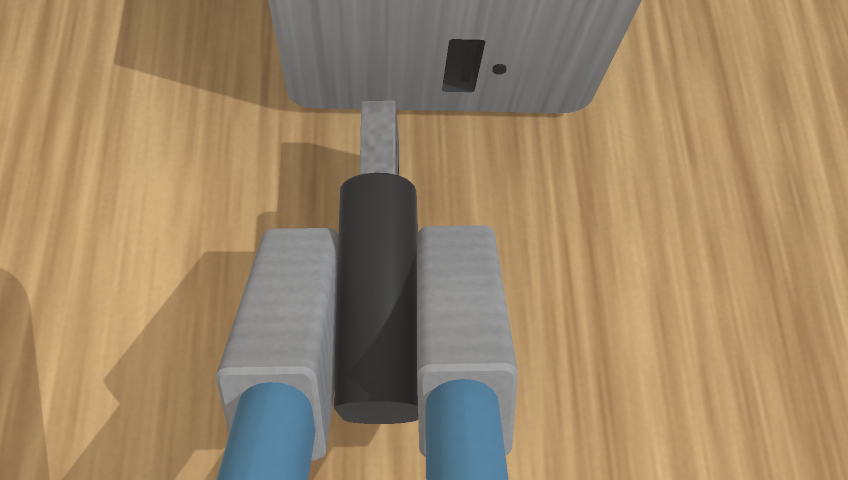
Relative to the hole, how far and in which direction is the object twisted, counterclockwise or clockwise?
It's twisted 4° counterclockwise.
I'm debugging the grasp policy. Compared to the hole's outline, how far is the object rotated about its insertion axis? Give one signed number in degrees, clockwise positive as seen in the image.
-4°
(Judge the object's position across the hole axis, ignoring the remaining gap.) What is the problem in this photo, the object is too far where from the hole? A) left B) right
A
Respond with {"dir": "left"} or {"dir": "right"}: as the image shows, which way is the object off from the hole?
{"dir": "left"}
